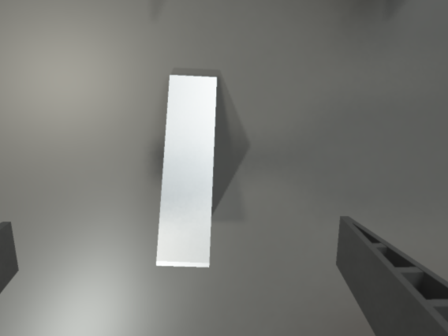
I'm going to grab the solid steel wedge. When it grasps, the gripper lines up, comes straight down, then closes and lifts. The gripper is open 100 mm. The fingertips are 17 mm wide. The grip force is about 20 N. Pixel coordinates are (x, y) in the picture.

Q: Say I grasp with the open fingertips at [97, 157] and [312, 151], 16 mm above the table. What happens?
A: It's held firmly, and lifts cleanly.
